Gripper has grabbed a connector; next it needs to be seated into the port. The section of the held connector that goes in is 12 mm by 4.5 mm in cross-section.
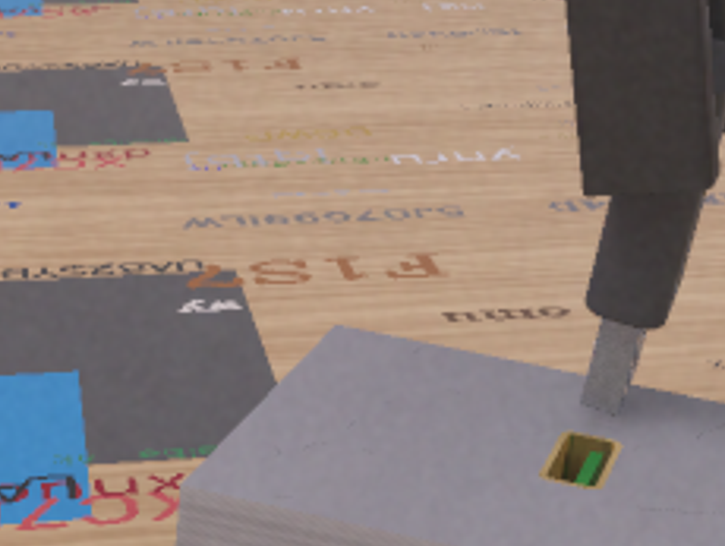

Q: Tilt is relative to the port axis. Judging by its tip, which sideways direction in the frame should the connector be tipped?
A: Right
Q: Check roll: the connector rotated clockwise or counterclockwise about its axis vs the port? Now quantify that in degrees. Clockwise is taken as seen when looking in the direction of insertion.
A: Counterclockwise, 1 deg
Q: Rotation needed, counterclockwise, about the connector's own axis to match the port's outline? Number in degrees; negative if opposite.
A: -1
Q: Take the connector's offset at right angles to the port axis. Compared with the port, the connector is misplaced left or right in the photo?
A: Right
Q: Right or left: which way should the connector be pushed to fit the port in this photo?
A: It should be pushed to the left.
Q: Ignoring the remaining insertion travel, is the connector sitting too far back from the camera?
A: Yes.
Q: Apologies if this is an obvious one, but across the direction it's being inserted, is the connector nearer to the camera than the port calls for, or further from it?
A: further
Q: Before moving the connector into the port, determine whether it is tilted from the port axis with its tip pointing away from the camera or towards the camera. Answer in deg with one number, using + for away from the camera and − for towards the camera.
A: 9
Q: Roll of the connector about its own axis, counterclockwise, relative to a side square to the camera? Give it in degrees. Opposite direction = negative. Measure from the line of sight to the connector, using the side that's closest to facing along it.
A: -4
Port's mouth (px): (581, 459)
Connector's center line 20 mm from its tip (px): (650, 228)
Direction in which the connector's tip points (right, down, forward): [-0.17, 0.84, 0.51]
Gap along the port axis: 2 mm
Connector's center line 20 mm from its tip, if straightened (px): (635, 215)
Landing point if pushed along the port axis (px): (605, 403)
